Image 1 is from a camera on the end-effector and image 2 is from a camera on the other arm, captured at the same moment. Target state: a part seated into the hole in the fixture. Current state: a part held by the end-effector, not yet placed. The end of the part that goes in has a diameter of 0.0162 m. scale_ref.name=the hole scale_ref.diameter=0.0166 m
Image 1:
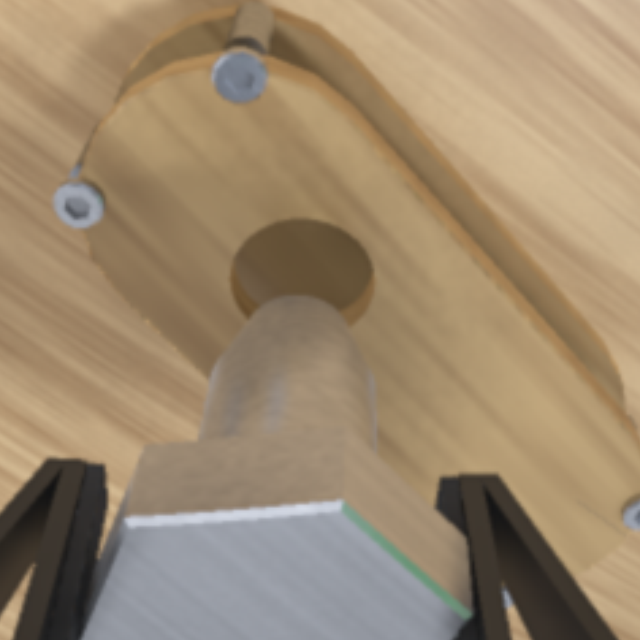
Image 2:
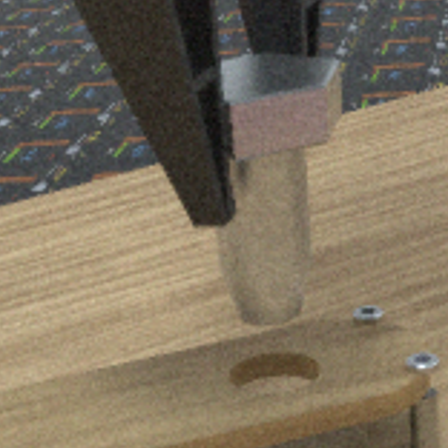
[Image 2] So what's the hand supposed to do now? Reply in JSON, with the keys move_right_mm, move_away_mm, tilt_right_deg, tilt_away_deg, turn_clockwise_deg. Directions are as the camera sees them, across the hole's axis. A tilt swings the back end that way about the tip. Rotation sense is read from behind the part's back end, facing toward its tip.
{"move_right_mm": 0.0, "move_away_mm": 0.0, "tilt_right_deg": 0, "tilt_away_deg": 0, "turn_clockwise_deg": 0}
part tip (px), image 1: (297, 339)
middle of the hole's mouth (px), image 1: (302, 282)
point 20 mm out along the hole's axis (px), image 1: (292, 386)
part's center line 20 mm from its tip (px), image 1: (285, 462)
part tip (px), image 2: (269, 313)
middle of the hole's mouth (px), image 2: (274, 372)
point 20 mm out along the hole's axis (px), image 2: (265, 267)
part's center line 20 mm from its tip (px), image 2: (260, 203)
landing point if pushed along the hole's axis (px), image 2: (274, 372)
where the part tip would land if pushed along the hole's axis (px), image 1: (302, 282)
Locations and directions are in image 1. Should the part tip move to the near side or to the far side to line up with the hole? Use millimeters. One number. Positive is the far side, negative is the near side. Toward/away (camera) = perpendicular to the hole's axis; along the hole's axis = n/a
0.0
